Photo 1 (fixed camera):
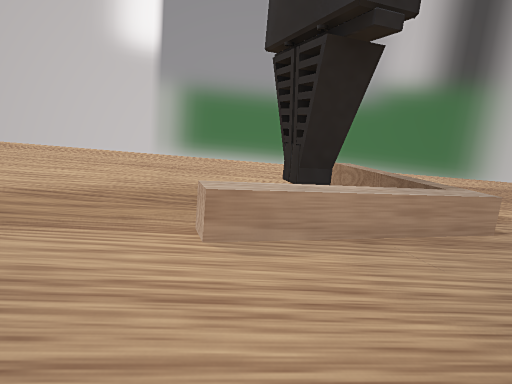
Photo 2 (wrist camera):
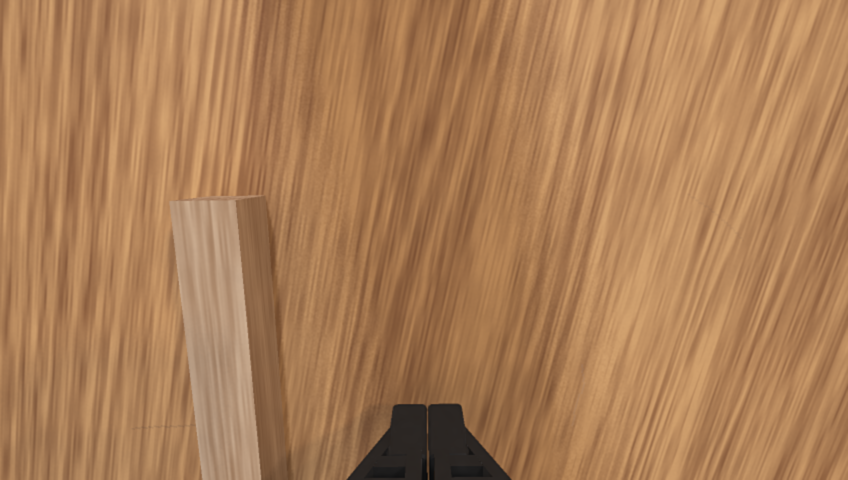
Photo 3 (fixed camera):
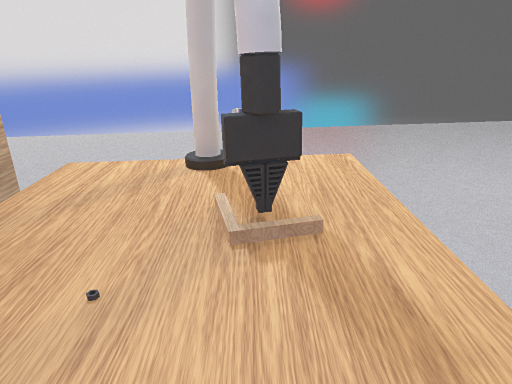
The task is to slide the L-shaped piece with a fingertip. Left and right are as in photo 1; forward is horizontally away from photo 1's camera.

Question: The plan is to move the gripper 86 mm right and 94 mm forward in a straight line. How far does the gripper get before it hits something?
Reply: About 45 mm
